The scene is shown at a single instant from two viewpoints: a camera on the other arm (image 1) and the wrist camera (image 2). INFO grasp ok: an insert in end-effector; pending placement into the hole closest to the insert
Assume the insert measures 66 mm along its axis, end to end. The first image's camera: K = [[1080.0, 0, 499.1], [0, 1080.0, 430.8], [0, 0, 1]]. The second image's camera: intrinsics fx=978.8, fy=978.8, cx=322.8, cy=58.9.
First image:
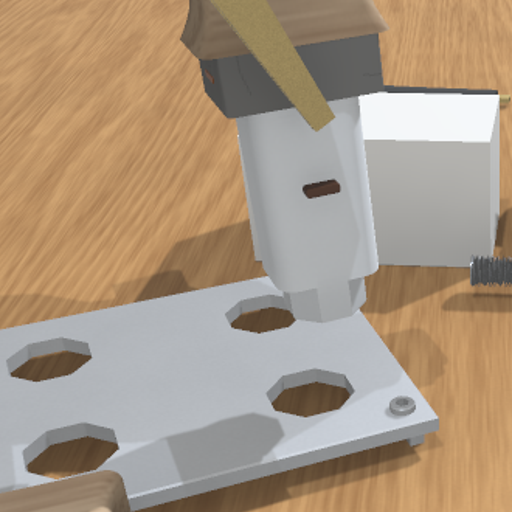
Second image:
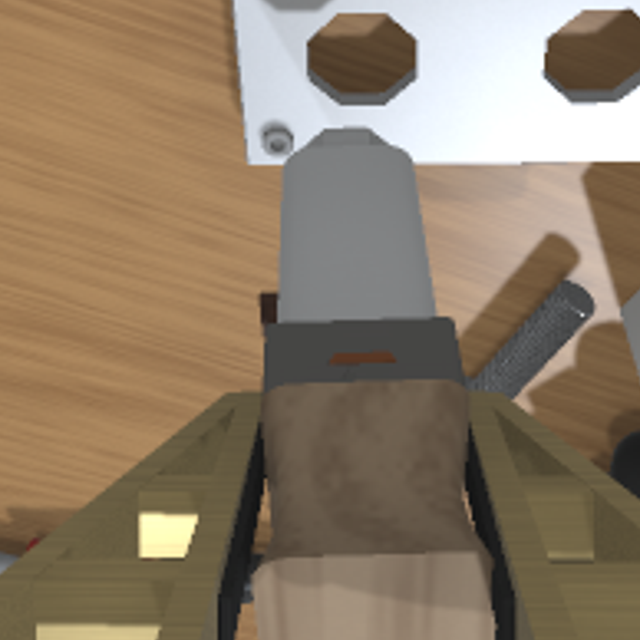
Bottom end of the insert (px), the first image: x=326, y=304
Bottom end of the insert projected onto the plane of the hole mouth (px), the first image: x=335, y=392
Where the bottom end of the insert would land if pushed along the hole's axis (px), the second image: x=347, y=85
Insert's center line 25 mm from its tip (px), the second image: x=354, y=302

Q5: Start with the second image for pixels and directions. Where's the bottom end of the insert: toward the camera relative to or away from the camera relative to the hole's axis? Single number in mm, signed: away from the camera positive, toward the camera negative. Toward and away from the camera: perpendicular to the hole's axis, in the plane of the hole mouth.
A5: 4.6

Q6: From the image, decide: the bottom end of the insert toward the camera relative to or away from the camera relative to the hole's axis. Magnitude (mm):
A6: 4.6 mm away
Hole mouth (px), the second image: x=362, y=60
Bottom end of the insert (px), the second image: x=346, y=169

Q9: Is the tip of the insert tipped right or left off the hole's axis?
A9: Left

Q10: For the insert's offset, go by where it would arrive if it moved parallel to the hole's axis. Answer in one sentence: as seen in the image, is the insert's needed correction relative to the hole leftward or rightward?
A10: Its needed correction is rightward.
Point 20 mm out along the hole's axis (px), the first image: x=299, y=305

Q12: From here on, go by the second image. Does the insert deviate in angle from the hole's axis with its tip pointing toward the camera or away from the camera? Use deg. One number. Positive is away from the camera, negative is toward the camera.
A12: 2

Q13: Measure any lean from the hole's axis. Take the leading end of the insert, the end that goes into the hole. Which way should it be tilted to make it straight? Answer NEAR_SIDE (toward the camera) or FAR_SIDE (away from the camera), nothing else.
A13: NEAR_SIDE
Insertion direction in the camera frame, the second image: [0.02, -0.54, 0.84]
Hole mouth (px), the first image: x=310, y=392
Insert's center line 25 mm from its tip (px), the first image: x=307, y=180
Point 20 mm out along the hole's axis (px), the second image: x=363, y=141

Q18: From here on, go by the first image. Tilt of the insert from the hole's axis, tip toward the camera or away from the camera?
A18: Toward
